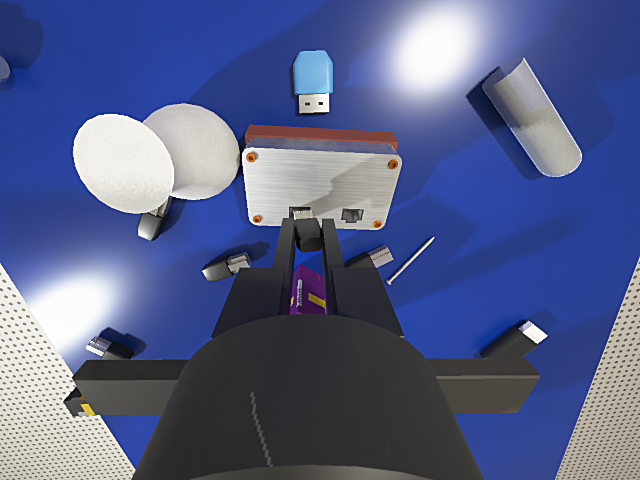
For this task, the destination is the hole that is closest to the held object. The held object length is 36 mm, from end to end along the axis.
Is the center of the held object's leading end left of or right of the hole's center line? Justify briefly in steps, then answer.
Tip at [302, 215], hole at [299, 212]
Gap along the axis ≈ 2.8 mm
Pushed straight in, it lands at [302, 212]
Its miss has a component of 3.1 px right
Scale that way ≈ 1.5 px/mm
Offset = 3.1 / 1.5 = 2.1 mm
Answer: Right
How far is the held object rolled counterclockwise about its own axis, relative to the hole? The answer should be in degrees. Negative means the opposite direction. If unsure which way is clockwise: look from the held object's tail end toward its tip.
3
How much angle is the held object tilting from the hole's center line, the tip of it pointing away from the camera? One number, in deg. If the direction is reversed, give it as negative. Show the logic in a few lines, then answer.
If it were straight, the held object would be seen about 34° from end-on
It's seen about 28° from end-on
Its tail end leans 34 - 28 = 6° towards the camera, so its tip points away from the camera
Answer: 6
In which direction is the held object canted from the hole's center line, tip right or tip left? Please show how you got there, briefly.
Tip at [302, 215]
30 mm back along its center line: [309, 239]
If it were straight, that would be at [301, 244]
The difference has a component of 7.5 px right
At about 1.77 px/mm, that's 7.5 / 1.77 = 4.2 mm
Its tail end leans asin(4.2 / 30) = 8° that way, so its tip points left
Answer: Left
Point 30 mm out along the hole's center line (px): [298, 241]
